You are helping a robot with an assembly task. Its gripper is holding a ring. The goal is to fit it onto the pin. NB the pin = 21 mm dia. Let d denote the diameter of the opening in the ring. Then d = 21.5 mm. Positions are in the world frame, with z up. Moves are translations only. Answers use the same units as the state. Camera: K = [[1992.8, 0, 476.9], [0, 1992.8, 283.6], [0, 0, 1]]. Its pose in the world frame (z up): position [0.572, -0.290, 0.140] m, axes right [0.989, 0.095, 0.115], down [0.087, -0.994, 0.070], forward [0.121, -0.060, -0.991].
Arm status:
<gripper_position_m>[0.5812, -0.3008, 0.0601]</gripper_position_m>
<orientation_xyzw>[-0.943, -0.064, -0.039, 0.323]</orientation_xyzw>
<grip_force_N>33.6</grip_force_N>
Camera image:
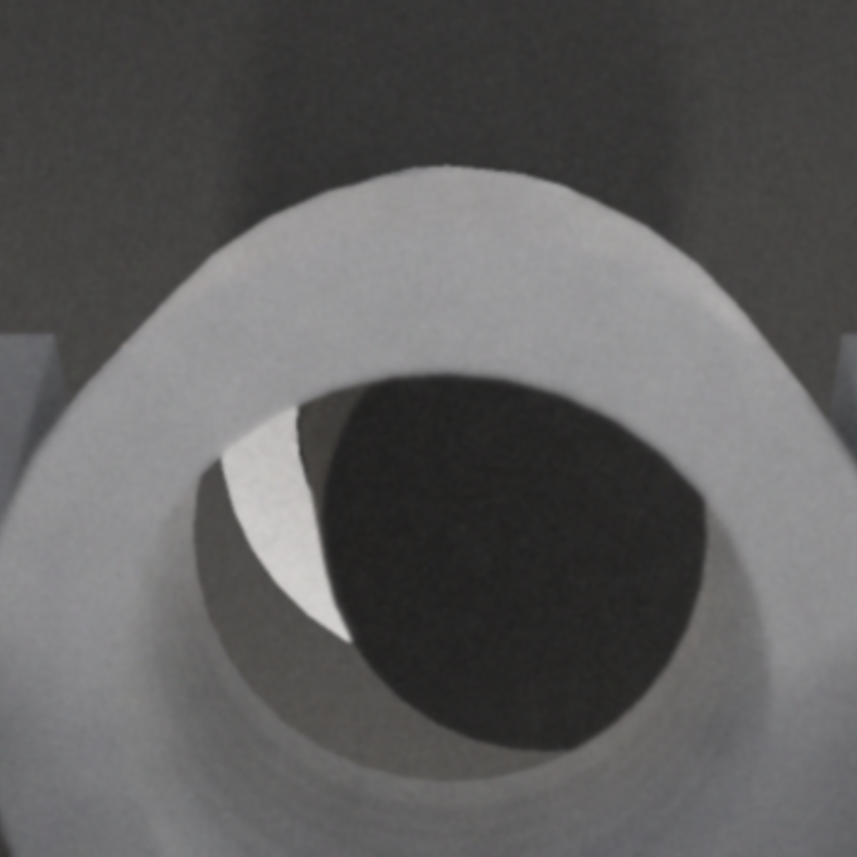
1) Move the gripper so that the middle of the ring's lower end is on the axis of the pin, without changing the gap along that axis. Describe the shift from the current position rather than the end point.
[0.0053, 0.0000, 0.0000]
